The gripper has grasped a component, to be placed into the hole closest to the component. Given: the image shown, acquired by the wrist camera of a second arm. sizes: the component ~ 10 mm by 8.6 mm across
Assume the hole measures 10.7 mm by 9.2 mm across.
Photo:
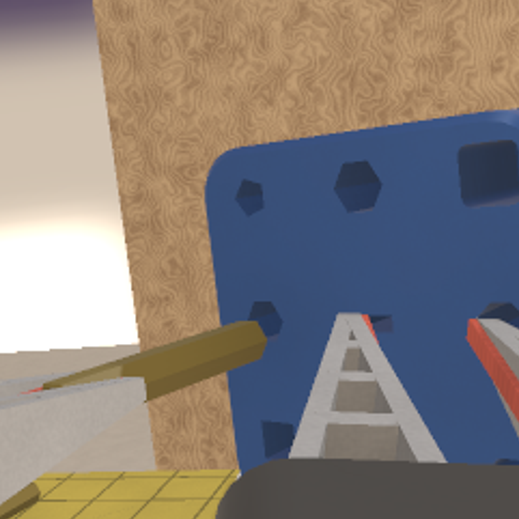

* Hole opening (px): [264, 321]
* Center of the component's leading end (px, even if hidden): [251, 339]
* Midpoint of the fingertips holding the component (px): [107, 385]
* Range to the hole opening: 20.8 cm
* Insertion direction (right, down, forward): [0.64, -0.17, 0.75]
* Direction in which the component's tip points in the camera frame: [0.64, -0.17, 0.75]
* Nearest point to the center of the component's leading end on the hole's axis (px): [250, 326]
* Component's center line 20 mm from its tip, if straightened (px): [192, 359]
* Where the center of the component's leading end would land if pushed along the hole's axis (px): [266, 334]
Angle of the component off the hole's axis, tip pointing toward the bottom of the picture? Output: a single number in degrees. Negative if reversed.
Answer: 0.0
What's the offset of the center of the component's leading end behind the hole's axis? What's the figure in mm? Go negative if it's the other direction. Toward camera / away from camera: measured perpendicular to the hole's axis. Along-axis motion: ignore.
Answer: 1
